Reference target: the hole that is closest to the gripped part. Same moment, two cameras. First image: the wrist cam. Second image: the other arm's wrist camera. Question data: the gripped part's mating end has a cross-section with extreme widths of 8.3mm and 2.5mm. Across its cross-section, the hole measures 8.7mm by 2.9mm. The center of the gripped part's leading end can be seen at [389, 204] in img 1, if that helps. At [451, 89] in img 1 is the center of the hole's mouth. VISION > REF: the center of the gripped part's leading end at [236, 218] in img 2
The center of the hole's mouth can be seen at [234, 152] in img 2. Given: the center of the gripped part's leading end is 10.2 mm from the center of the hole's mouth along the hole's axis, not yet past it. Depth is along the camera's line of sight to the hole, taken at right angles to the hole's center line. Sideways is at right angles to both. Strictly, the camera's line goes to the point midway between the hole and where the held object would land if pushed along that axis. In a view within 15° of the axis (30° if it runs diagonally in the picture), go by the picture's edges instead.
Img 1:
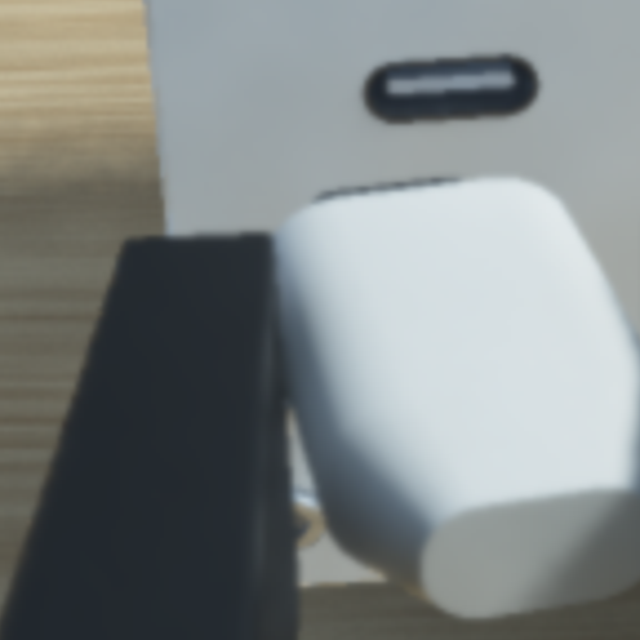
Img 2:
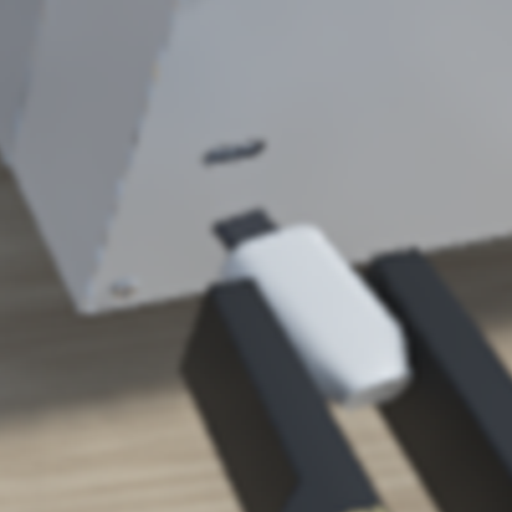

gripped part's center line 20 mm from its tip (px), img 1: [473, 398]
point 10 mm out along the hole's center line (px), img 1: [461, 170]
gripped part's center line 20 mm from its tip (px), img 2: [320, 323]
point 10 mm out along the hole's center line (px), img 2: [263, 205]
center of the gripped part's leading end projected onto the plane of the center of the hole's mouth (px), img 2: [206, 164]
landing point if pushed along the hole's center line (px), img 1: [384, 119]
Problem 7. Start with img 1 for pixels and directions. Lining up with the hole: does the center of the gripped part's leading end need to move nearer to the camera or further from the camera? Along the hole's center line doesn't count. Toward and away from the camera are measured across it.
nearer
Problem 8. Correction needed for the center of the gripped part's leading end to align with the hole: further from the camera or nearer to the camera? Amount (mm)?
1.4 mm nearer
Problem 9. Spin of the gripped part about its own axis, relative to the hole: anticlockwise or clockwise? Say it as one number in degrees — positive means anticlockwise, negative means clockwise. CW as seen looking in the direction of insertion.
-1
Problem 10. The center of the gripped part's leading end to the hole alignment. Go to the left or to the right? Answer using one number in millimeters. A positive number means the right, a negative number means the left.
3.7
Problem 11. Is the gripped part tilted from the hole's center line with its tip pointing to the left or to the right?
left
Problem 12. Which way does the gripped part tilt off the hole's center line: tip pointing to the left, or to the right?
left
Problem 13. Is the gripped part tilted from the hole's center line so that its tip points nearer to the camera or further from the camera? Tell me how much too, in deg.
1 degree further
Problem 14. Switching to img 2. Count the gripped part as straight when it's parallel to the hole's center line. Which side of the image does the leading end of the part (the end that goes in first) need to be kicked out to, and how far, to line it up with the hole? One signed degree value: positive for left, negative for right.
-8°
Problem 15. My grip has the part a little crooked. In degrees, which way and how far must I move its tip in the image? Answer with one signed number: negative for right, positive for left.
-8°
